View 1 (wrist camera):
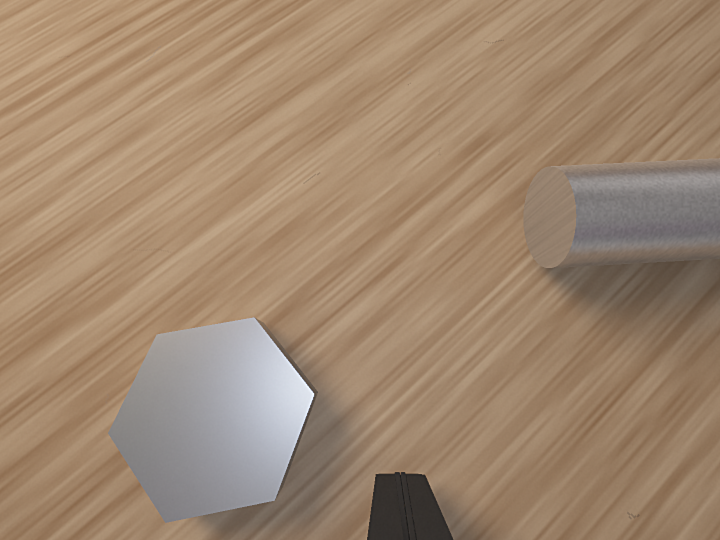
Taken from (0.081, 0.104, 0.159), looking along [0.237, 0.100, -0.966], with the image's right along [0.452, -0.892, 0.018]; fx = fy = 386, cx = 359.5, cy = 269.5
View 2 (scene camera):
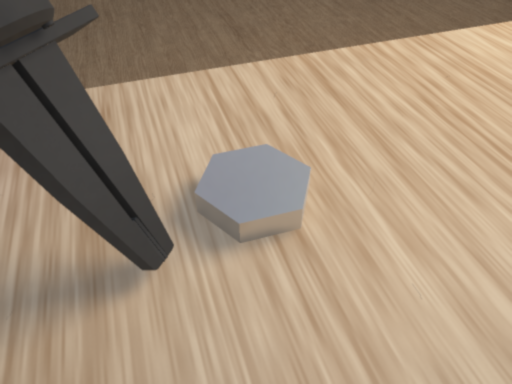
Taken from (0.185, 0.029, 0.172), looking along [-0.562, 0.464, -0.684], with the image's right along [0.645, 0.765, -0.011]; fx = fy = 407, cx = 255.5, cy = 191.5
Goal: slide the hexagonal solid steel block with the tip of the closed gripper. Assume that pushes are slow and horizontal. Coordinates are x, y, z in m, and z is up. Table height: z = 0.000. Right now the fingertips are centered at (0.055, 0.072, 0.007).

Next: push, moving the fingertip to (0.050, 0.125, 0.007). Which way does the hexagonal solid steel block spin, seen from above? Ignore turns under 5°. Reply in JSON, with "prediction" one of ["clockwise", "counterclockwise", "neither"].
{"prediction": "neither"}
